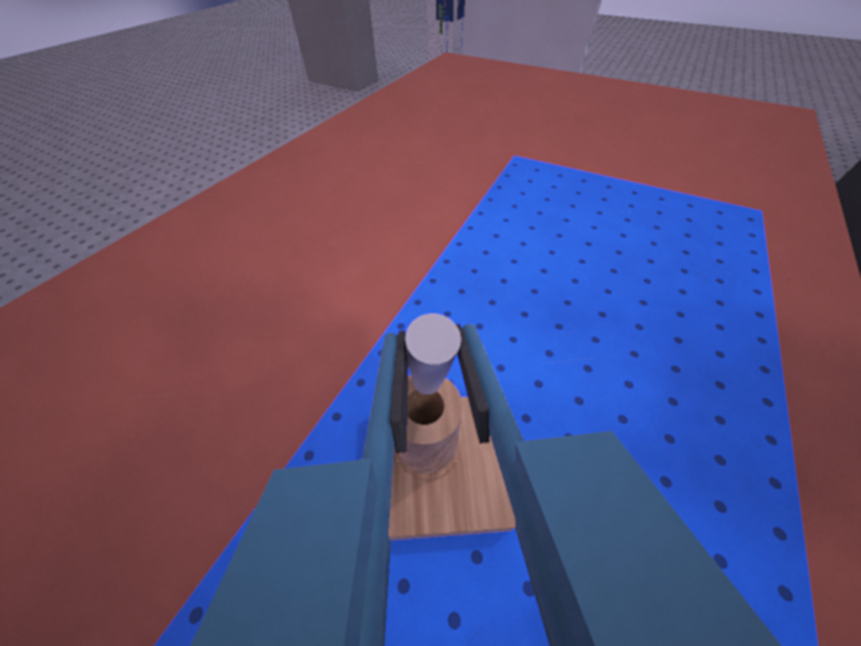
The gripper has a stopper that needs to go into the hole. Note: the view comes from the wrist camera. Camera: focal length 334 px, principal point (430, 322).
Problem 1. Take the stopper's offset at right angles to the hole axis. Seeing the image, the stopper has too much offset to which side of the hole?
The right
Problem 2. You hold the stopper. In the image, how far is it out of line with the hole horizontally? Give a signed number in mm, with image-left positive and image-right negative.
-1.5 mm
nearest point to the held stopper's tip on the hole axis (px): (424, 403)
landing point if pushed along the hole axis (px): (427, 382)
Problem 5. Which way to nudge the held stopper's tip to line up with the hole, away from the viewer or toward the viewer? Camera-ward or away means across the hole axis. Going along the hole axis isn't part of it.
toward
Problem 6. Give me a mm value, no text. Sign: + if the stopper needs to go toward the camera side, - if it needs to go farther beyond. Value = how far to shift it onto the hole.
9.5
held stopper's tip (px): (427, 380)
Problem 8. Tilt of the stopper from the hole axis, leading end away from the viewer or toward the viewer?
away
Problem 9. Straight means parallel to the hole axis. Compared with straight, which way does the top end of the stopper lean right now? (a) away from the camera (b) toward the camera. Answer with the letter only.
b
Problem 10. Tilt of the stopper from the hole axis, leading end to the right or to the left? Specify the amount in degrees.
left, 3°
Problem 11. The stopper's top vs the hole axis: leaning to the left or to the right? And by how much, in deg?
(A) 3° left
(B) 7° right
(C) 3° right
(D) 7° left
C
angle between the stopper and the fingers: 49°
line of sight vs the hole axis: 23°
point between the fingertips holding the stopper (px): (430, 339)
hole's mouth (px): (424, 405)
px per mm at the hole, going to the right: 2.6
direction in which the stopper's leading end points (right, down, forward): [-0.05, 0.43, 0.90]
